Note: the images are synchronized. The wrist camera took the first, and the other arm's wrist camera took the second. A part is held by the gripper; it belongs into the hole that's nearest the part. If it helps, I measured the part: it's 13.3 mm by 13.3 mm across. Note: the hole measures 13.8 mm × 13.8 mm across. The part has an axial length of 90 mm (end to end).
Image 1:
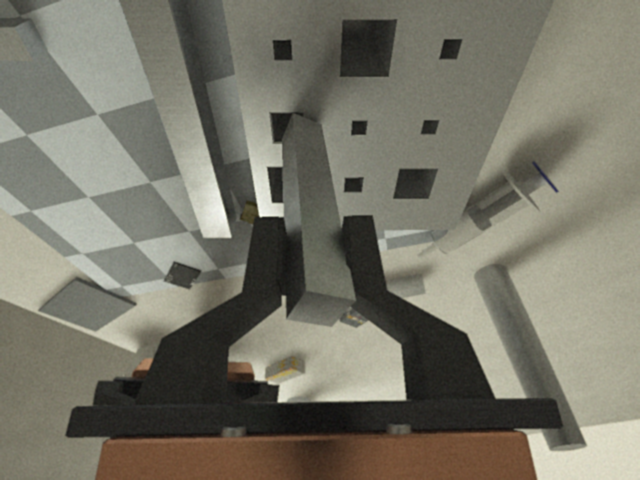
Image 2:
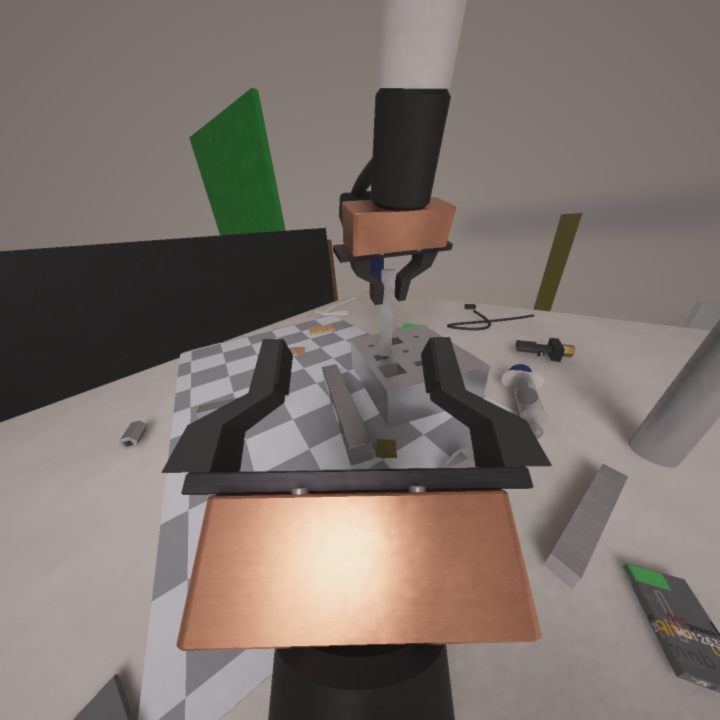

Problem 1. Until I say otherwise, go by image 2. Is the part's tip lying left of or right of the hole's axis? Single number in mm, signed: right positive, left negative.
6

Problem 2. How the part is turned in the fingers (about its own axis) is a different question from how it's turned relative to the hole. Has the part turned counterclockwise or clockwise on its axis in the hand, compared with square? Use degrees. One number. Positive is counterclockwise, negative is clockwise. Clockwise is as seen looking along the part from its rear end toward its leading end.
-24.6

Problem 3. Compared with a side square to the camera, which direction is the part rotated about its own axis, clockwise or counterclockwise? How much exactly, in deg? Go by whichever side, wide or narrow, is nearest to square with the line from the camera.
Hard to tell from this view: probably between 34.0° clockwise and 7.0° counterclockwise. A closer look or another angle would help.

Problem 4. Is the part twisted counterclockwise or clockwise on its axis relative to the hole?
clockwise

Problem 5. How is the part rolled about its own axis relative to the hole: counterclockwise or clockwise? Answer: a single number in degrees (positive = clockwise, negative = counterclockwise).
24.6

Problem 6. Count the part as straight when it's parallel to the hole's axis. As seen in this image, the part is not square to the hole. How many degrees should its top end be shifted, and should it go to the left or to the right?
3.2 degrees, to the left

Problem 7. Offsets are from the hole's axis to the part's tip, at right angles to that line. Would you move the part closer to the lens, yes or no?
Yes

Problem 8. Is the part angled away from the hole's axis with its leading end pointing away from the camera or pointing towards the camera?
towards
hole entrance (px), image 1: (288, 128)
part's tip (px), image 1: (301, 132)
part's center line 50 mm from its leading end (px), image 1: (309, 206)
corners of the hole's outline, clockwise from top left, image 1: (270, 113), (303, 113), (304, 142), (274, 142)
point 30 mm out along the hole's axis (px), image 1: (284, 169)
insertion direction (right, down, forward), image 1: [-0.02, -0.75, 0.67]
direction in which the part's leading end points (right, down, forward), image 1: [-0.09, -0.73, 0.68]
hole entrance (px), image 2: (380, 356)
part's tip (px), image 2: (385, 353)
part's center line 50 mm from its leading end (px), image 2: (387, 310)
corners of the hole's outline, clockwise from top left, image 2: (372, 355), (383, 352), (388, 358), (377, 360)
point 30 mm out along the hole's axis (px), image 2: (379, 332)
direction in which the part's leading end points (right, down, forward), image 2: [0.01, 0.89, 0.45]
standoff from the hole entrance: 3 mm
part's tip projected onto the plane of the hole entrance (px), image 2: (385, 355)
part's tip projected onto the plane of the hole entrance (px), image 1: (301, 129)
